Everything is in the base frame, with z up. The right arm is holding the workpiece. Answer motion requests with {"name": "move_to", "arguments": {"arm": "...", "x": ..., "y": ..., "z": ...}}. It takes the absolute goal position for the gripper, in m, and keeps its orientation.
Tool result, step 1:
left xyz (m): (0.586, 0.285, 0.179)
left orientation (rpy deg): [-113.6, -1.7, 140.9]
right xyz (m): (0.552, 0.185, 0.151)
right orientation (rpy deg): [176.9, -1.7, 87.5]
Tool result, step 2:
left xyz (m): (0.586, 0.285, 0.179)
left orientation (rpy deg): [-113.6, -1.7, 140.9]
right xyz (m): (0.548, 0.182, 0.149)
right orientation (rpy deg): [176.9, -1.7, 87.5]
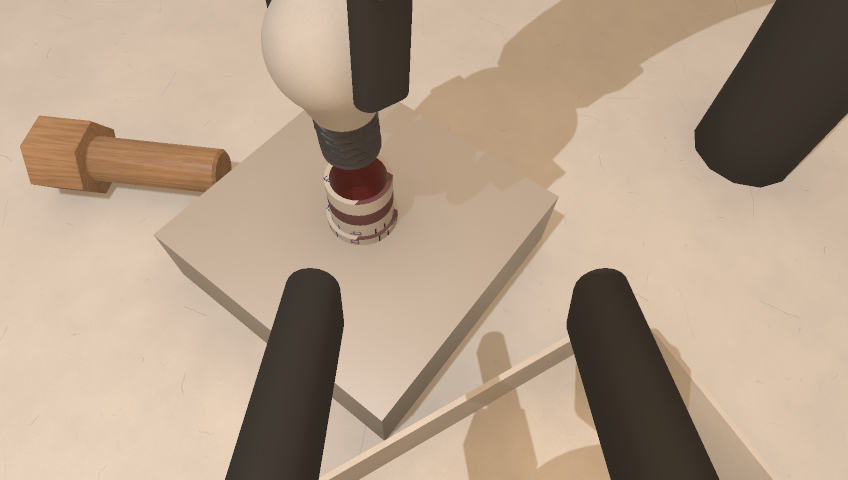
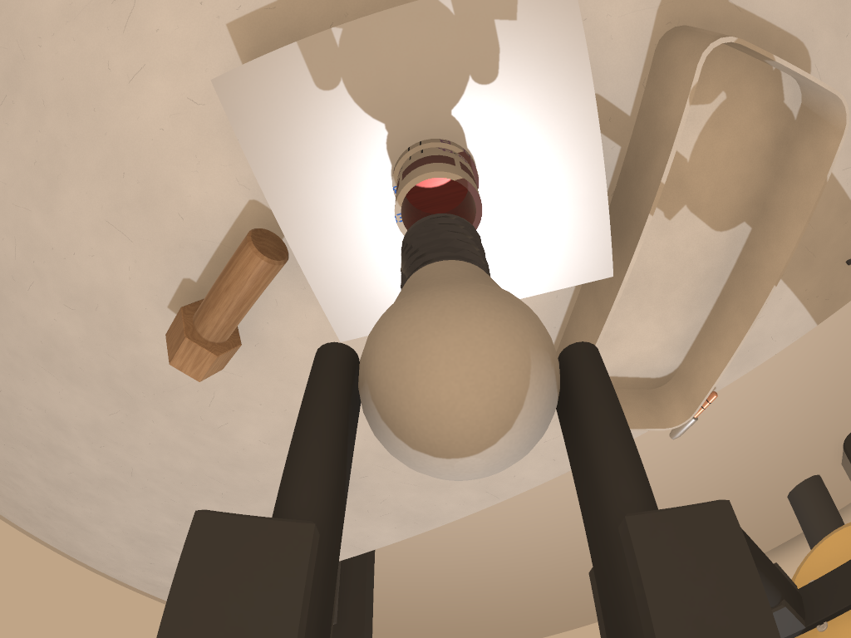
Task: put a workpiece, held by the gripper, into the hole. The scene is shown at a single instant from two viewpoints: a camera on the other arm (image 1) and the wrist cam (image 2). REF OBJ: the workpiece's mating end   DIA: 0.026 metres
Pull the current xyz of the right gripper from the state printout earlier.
(0.548, 0.182, 0.149)
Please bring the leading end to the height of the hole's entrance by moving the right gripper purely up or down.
{"name": "move_to", "arguments": {"arm": "right", "x": 0.548, "y": 0.182, "z": 0.127}}
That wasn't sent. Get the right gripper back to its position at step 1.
{"name": "move_to", "arguments": {"arm": "right", "x": 0.552, "y": 0.185, "z": 0.151}}
